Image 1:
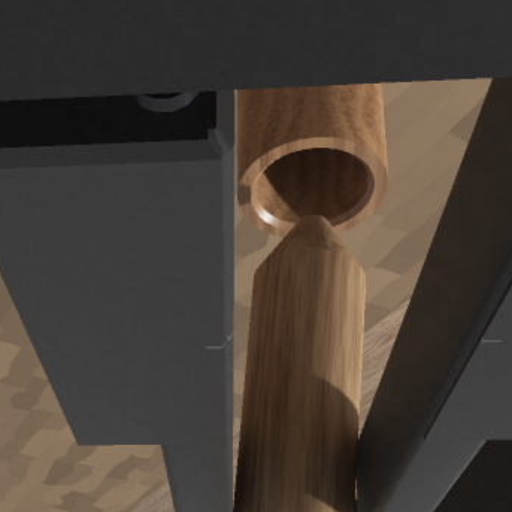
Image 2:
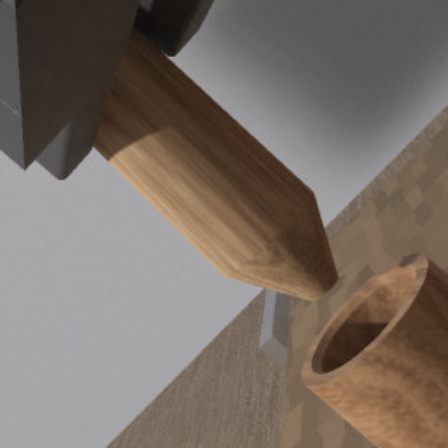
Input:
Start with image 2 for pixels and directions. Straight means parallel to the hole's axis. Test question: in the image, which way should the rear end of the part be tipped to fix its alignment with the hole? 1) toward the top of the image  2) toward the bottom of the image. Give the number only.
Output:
2

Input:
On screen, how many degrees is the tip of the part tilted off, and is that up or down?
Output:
4°, down

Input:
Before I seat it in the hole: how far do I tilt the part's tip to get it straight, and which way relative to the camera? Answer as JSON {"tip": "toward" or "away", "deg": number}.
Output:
{"tip": "away", "deg": 3}

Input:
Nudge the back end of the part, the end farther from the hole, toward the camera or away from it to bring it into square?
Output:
Toward the camera
